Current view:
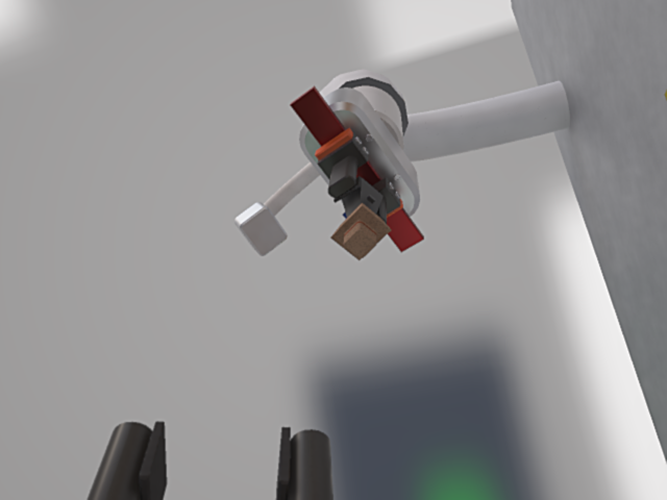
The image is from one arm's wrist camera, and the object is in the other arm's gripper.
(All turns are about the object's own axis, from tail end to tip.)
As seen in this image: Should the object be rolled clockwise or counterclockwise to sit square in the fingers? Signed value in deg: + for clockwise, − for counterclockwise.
13.1
